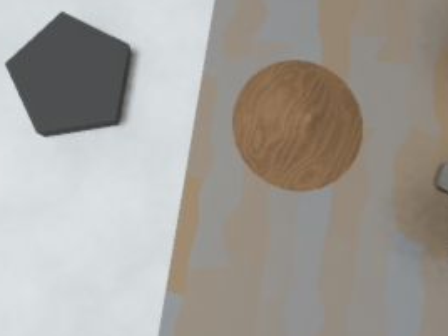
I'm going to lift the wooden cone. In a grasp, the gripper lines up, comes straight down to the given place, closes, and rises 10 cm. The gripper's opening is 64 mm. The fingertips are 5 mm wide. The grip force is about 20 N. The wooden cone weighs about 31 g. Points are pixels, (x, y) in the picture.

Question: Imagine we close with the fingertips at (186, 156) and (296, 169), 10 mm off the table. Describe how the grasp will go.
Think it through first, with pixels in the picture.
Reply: Way in: a finger hits the wooden cone at (298, 166).
Answer: A finger hits the wooden cone on the way in.
